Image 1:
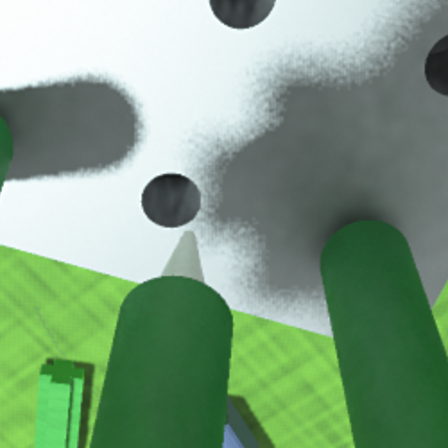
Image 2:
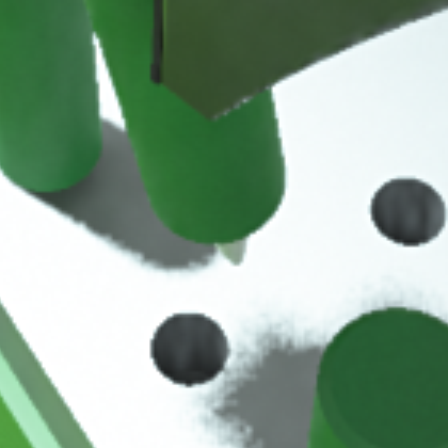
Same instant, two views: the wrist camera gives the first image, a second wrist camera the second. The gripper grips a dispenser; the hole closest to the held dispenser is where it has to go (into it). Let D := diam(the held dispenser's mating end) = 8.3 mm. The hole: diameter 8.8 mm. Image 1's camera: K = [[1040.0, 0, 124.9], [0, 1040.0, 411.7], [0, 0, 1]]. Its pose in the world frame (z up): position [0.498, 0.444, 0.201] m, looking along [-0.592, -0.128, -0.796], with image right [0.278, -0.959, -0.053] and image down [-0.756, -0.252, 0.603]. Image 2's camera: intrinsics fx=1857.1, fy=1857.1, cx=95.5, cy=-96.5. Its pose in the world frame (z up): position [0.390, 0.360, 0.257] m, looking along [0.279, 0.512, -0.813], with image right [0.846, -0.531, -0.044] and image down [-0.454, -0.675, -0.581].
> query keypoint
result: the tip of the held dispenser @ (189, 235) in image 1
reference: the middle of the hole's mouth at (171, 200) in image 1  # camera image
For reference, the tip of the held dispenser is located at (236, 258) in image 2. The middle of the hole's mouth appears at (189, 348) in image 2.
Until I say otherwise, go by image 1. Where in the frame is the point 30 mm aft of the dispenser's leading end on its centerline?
(165, 388)
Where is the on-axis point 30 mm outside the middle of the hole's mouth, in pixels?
(166, 308)
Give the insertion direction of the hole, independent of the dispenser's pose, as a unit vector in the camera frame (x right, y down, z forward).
[0.05, -0.60, 0.80]
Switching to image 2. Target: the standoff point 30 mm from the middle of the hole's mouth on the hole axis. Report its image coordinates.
(188, 229)
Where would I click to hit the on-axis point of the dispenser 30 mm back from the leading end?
(202, 123)
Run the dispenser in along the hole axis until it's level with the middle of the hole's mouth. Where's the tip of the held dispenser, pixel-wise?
(233, 332)
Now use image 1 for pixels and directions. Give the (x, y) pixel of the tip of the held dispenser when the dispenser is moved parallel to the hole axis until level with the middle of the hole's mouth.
(189, 172)
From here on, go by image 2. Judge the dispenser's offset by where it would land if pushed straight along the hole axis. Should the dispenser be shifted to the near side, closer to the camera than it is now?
Yes
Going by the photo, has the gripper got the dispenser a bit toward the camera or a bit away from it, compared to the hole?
A bit away from the camera, 2.0 mm.
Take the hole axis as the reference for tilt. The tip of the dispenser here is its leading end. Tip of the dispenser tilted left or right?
Right
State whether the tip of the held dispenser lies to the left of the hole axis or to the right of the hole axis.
Right
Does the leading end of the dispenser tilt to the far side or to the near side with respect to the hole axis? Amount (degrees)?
Far side, 1 deg
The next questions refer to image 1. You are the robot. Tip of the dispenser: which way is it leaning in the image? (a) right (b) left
a
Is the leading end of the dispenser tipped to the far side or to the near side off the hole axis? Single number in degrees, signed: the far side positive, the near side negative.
-5
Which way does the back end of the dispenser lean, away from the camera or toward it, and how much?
Away from the camera, 5 degrees.
